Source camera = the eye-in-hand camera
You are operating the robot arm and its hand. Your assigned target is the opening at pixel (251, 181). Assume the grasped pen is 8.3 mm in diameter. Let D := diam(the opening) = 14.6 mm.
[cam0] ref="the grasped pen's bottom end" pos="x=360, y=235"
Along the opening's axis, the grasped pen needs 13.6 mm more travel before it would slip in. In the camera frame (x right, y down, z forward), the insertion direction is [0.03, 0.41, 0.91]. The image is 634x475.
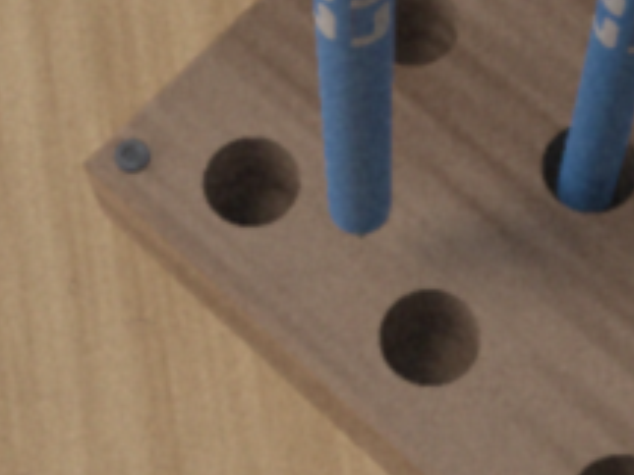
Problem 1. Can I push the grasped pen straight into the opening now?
Not yet. Move the grasped pen 14.6 mm left and 15.6 mm farther from the camera. Then guide it straight in.

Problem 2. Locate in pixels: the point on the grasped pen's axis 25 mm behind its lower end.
x=358, y=164

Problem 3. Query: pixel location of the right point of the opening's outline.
x=300, y=175

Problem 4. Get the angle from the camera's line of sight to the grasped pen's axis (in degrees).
20.8

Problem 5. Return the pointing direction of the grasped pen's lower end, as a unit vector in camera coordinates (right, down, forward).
[0.03, 0.41, 0.91]

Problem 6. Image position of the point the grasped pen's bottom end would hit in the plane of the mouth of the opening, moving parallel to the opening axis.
x=362, y=268

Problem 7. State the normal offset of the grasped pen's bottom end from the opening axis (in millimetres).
21.4
